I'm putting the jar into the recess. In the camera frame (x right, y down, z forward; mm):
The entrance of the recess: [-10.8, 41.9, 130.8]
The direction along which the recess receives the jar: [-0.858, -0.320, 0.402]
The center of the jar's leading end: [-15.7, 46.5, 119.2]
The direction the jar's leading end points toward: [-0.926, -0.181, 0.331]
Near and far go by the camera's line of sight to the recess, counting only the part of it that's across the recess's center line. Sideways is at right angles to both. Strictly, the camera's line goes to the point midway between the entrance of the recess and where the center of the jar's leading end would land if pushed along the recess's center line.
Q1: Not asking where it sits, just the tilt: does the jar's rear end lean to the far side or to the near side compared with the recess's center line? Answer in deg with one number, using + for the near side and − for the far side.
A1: -0.5

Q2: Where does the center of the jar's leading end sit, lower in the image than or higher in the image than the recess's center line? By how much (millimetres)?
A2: 9.9 mm lower

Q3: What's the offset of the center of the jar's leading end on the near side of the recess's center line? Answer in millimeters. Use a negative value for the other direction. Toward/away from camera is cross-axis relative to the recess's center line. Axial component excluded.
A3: 8.8

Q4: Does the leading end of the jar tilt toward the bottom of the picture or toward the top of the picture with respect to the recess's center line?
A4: Down
